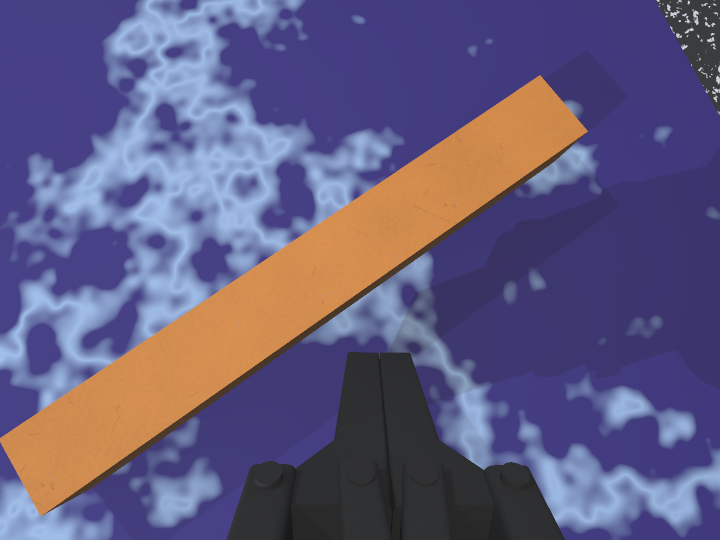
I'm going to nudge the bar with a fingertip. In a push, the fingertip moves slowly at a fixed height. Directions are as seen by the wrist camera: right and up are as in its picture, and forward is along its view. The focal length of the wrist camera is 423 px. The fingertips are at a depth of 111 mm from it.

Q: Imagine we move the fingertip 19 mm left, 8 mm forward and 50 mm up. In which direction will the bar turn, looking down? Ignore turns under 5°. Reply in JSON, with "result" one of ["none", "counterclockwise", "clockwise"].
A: {"result": "counterclockwise"}

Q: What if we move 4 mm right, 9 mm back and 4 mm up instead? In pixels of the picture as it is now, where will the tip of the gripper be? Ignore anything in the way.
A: (396, 385)

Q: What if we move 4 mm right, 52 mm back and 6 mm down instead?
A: (418, 533)
